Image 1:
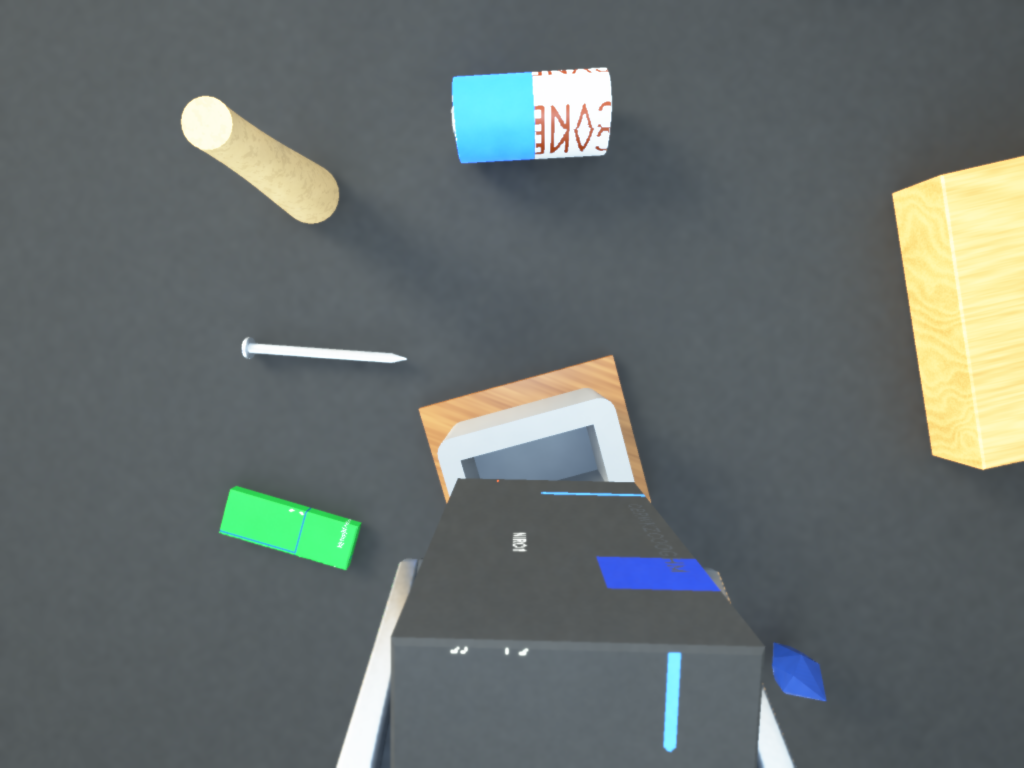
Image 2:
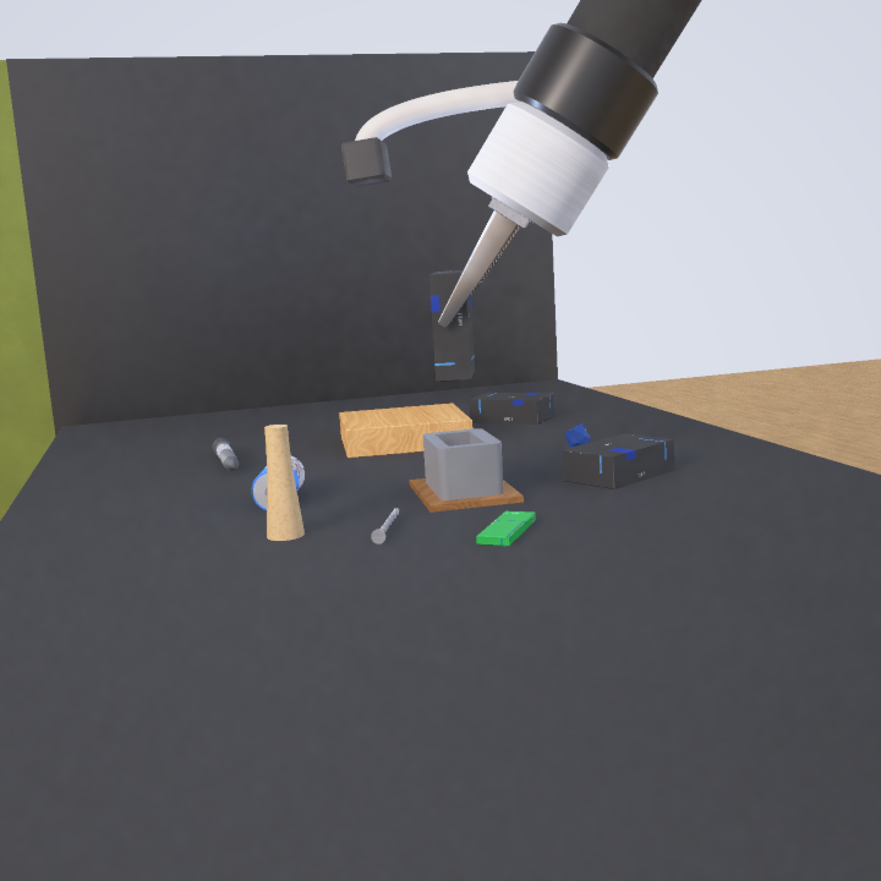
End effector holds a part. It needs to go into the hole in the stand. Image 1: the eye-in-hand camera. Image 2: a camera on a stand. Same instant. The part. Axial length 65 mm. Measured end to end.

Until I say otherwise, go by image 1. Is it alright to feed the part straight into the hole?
No. Twist the part 16.7° anticlockwise, as seen from its back end. Then guide it straight in.
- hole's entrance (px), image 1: (536, 477)
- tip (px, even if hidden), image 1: (544, 523)
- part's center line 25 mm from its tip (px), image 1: (551, 571)
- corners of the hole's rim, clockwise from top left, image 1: (460, 460), (593, 424), (612, 493), (480, 528)
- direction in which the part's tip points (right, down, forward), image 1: [0.01, -0.09, 1.00]
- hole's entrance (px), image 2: (459, 438)
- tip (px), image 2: (456, 376)
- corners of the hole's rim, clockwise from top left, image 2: (434, 434), (469, 431), (484, 442), (448, 446)
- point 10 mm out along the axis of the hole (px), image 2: (458, 422)
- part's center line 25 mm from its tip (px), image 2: (453, 336)
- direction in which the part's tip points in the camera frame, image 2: [0.06, 0.98, 0.18]
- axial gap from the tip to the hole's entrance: 39 mm
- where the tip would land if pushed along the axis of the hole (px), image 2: (459, 438)
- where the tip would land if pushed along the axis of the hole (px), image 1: (538, 477)
